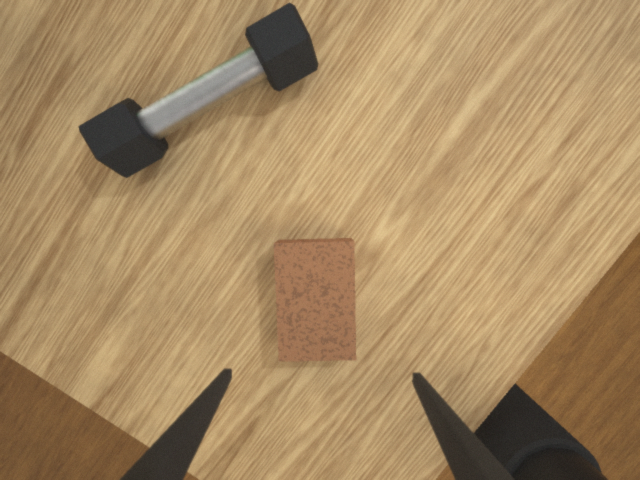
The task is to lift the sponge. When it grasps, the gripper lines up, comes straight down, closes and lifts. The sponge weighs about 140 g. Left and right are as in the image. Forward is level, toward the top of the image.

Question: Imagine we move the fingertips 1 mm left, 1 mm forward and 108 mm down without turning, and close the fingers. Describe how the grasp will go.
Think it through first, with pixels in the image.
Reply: Open fingertips: (268, 304) and (374, 306)
Their height above the table: 19 mm
Way in: clear.
The fingers overlap it by 8 mm from their tips.
Width at the pads: 64 mm
Once gripped, the pads press on it head-on.
Weight: about 140 g
Center of mass: (316, 297), 5 mm horizontally from the middle of where it's gripped
The pads can hold that.
Answer: It's held firmly, and lifts cleanly.

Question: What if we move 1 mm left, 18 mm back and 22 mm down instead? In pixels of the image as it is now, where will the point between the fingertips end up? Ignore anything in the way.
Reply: (320, 384)

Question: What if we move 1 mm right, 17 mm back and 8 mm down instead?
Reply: (323, 398)
